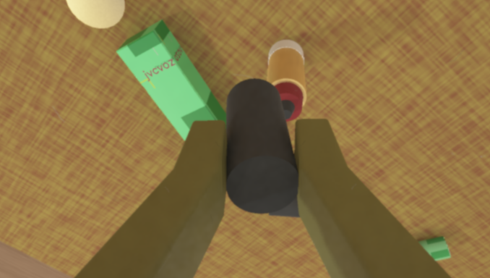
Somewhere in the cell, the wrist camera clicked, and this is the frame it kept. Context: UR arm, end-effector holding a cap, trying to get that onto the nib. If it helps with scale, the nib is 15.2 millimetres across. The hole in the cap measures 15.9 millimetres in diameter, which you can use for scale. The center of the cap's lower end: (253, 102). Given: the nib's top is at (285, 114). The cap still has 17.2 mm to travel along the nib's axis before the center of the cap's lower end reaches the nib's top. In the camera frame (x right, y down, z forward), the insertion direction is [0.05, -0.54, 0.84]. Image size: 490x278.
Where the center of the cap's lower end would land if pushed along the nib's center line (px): (256, 80)
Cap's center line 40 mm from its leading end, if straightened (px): (243, 176)
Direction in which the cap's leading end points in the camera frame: [-0.07, -0.52, 0.85]
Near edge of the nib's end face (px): (286, 109)
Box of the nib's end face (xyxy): [280, 109, 291, 119]

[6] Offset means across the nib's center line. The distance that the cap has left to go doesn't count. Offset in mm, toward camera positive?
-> 14.4 mm

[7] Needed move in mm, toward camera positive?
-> -14.4 mm

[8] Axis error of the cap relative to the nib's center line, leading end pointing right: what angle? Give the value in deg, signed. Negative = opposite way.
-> -7
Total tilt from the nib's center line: 7 degrees
